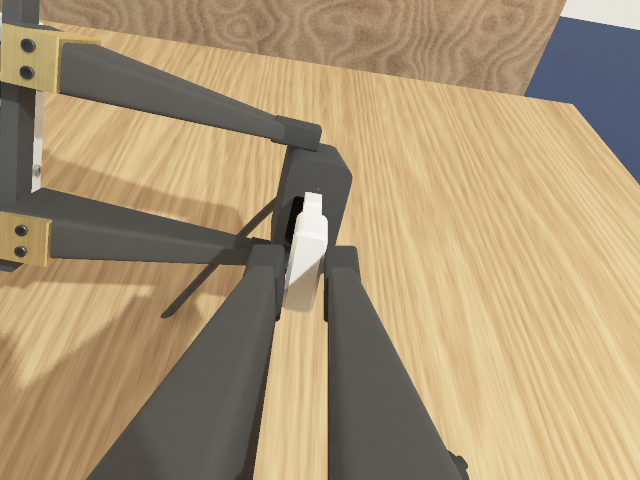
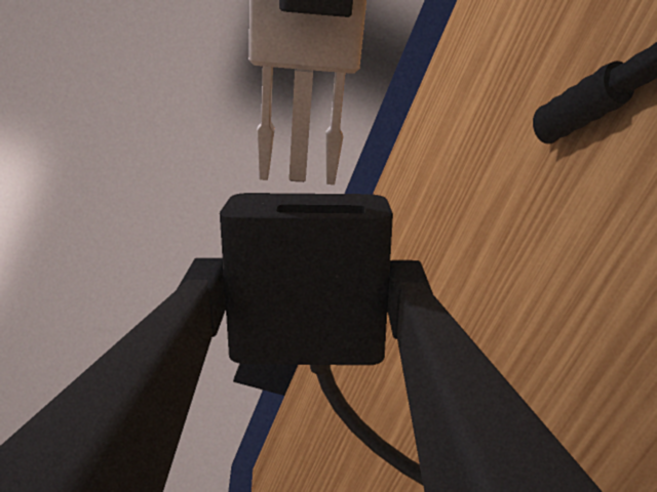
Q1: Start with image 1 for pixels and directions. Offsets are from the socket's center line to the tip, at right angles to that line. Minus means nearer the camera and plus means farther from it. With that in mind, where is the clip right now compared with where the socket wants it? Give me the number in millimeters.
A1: -4.5 mm
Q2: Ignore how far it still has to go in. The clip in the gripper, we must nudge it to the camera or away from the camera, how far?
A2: Away from the camera, 4.5 mm.
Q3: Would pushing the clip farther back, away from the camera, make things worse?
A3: No
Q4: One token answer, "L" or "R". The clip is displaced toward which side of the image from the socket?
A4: R
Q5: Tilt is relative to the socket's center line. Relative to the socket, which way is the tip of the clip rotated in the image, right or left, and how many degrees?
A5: Right, 6 degrees
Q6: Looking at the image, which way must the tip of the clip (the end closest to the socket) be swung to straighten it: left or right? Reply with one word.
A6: left
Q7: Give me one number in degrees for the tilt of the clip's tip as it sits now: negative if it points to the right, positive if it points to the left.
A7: -6°
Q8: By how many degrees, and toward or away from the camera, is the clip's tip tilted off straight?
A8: 2 degrees, toward the camera.
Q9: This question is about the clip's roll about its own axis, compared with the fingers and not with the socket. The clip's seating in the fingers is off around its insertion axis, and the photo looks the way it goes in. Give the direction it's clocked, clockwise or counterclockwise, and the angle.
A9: clockwise, 10°
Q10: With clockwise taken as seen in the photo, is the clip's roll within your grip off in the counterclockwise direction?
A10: No
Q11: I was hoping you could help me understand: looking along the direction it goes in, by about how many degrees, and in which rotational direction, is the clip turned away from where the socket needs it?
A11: 3° counterclockwise
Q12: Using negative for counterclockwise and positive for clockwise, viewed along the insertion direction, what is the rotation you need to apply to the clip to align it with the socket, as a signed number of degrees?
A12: +3°
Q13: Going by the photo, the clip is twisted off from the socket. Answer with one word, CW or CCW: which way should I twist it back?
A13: CW
